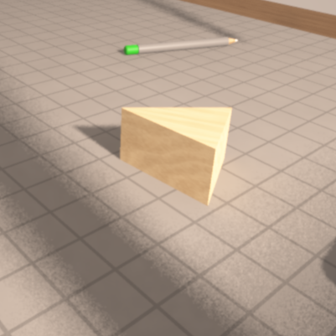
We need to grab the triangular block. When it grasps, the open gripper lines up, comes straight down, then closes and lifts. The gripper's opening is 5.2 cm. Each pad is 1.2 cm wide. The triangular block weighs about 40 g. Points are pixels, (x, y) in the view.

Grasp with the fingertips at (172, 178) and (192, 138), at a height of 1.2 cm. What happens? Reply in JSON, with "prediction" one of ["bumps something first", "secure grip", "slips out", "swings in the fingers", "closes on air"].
{"prediction": "secure grip"}
